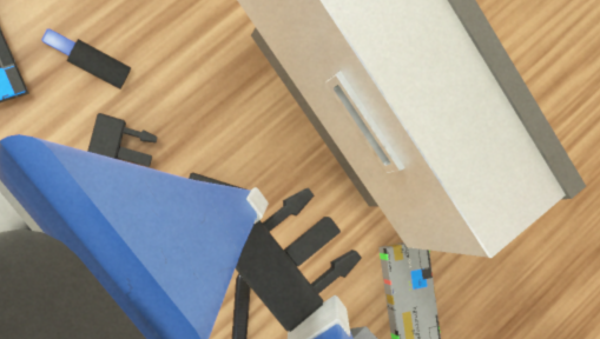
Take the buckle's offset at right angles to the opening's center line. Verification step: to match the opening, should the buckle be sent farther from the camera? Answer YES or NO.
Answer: YES
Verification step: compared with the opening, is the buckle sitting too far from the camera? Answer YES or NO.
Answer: NO
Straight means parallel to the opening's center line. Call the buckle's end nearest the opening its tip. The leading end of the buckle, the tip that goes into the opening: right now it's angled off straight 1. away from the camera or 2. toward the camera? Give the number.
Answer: 2
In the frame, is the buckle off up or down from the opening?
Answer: down
